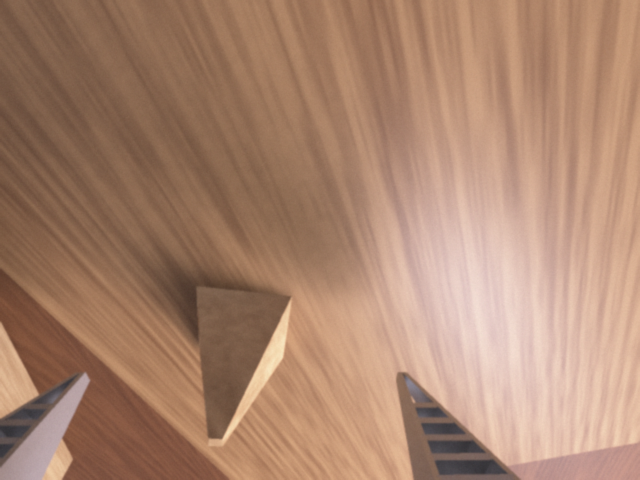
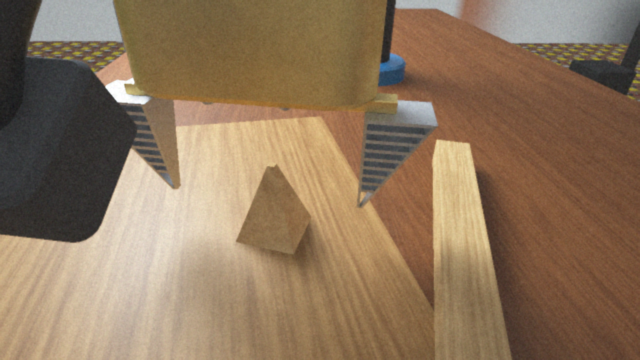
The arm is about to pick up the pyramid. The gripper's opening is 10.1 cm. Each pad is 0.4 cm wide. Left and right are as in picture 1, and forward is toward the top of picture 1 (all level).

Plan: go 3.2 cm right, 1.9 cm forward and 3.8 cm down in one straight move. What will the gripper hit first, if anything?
The table
